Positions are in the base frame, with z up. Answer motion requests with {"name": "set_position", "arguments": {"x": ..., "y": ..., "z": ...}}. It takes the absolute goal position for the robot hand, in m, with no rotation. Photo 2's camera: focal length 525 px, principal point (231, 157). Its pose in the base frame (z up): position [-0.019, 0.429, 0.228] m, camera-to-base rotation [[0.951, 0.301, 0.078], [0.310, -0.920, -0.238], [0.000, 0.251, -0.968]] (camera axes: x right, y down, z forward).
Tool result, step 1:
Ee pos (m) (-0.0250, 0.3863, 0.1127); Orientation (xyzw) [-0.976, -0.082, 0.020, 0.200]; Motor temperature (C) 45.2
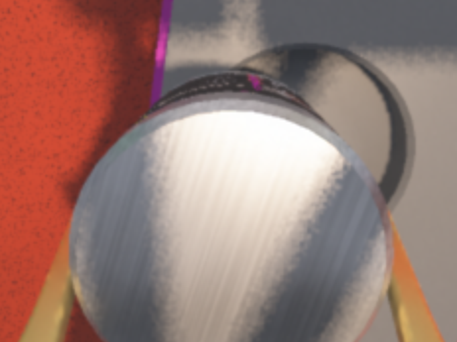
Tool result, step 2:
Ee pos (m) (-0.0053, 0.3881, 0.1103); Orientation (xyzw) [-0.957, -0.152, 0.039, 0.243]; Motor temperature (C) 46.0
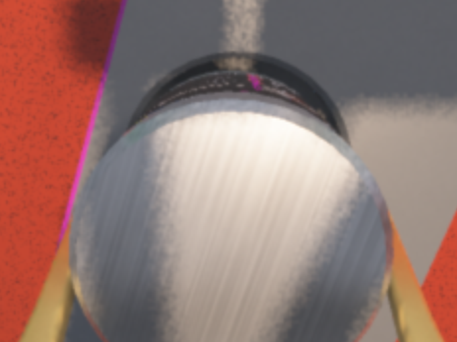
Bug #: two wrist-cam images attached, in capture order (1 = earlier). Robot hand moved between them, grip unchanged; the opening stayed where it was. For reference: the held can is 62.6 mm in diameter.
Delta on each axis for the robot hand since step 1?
(0.0197, 0.0018, -0.0024)
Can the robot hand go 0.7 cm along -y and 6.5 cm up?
{"name": "set_position", "arguments": {"x": -0.0053, "y": 0.3811, "z": 0.1753}}
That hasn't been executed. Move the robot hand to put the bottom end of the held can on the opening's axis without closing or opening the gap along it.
{"name": "set_position", "arguments": {"x": -0.0037, "y": 0.3887, "z": 0.1103}}
